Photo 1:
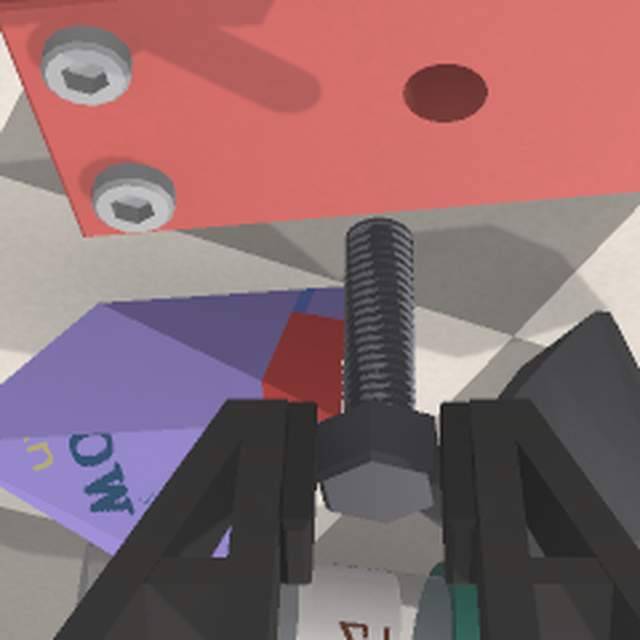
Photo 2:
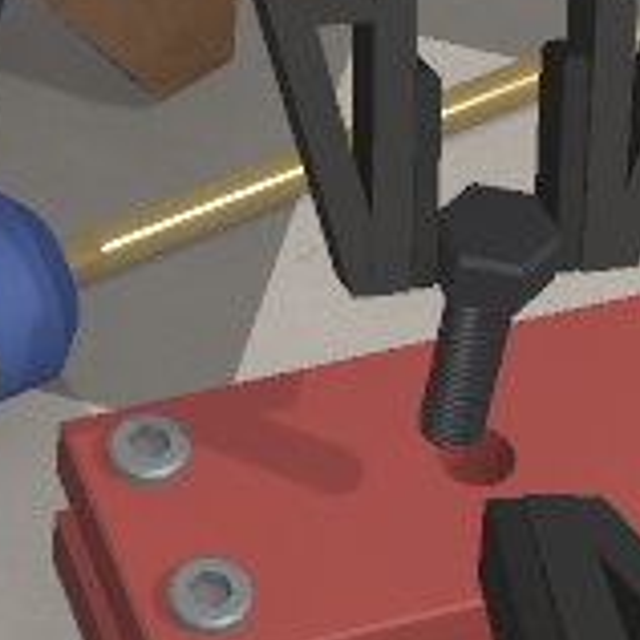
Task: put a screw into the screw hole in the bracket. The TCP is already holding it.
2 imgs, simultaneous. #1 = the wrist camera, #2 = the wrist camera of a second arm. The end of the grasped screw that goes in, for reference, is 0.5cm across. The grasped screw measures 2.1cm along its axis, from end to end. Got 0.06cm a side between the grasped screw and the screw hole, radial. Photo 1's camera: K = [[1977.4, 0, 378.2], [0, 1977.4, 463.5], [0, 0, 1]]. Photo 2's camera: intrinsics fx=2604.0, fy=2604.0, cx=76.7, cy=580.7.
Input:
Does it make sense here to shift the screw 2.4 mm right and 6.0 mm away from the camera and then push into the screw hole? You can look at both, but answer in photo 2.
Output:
Yes. It's already straight, so go ahead.
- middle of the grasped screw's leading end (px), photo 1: [379, 237]
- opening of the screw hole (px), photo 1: [445, 93]
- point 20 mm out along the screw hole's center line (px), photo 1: [450, 316]
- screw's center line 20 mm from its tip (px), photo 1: [379, 475]
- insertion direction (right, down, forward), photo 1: [0.00, -0.84, 0.54]
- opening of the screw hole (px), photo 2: [476, 455]
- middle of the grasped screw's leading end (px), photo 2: [450, 426]
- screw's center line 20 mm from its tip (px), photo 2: [495, 238]
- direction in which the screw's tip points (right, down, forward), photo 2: [-0.03, 0.58, 0.81]
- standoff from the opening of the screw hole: 9.8 mm
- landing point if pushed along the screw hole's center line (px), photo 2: [431, 507]
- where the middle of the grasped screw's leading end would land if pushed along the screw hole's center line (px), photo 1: [379, 134]
